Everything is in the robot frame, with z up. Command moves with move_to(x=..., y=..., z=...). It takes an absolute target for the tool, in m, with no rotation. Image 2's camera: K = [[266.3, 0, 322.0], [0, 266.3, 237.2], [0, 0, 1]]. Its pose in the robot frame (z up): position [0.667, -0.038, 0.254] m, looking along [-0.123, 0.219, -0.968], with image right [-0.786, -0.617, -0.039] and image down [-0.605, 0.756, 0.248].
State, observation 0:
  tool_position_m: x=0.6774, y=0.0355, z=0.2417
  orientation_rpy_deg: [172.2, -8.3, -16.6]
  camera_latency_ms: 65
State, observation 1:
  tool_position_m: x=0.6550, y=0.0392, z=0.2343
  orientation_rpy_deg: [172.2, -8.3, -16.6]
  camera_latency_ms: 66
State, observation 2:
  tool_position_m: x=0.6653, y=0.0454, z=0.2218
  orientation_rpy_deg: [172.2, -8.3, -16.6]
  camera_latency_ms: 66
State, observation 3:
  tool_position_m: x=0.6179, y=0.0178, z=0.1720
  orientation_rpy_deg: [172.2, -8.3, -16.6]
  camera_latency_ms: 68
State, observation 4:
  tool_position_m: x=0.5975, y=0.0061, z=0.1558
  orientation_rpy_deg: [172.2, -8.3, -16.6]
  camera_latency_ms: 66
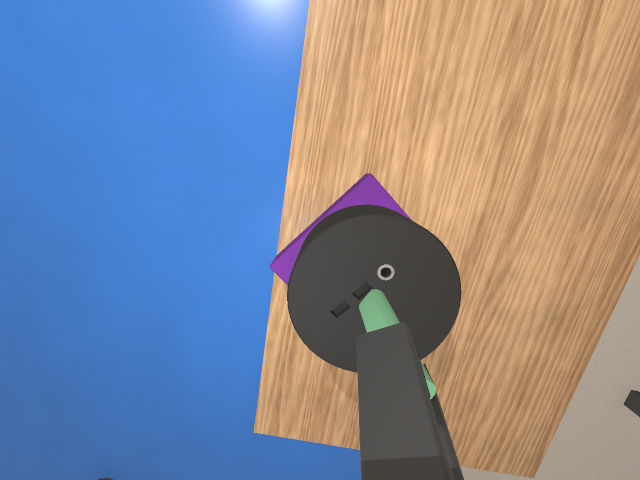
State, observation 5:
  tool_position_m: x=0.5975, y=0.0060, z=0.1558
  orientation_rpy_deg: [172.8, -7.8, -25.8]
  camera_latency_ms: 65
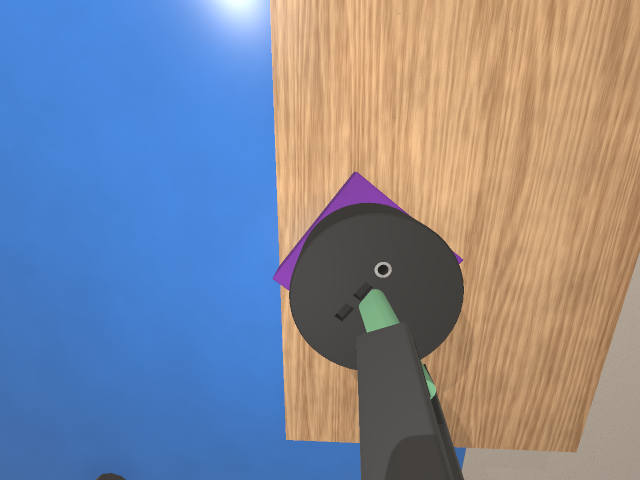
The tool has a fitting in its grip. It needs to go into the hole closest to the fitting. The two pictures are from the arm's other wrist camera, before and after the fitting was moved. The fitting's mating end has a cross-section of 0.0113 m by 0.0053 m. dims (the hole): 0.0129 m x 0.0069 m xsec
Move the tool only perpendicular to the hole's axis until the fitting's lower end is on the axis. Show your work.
Now at x=0.5975, y=0.0060, z=0.1558
Move by x=0.0007, y=0.0033, z=0.0000
x: 0.5975 + 0.0007 = 0.5982
y: 0.0060 + 0.0033 = 0.0093
z: 0.1558 + 0.0000 = 0.1558
=> move_to(x=0.5982, y=0.0093, z=0.1558)

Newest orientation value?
[172.8, -7.8, -25.8]

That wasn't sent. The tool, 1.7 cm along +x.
move_to(x=0.6145, y=0.0060, z=0.1558)
